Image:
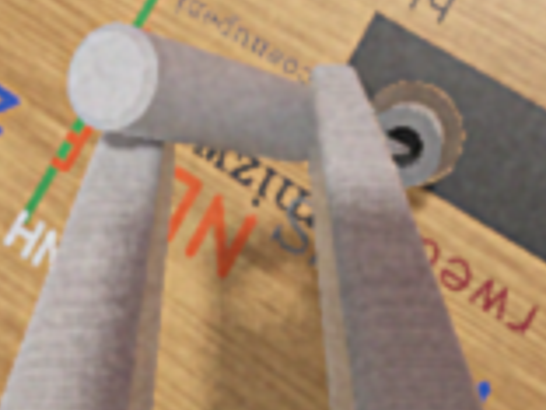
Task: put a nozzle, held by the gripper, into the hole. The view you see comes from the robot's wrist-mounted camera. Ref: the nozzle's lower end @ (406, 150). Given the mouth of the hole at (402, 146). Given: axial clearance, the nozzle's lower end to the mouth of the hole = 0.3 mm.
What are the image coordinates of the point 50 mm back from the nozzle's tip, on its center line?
(289, 120)

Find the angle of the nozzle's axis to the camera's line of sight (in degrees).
18.7 degrees

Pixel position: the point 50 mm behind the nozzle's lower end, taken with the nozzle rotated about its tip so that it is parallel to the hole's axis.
(394, 170)

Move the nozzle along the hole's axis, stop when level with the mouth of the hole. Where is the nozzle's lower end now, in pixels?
(406, 150)

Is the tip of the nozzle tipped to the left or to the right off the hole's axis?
right

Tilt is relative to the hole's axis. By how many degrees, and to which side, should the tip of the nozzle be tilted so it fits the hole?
16.3° to the left

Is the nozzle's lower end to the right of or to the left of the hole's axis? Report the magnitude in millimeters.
right, 1 mm

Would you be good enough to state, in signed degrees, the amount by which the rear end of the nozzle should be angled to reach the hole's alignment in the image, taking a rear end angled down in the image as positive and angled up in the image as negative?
+7.0°

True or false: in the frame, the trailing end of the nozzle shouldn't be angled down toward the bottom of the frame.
False
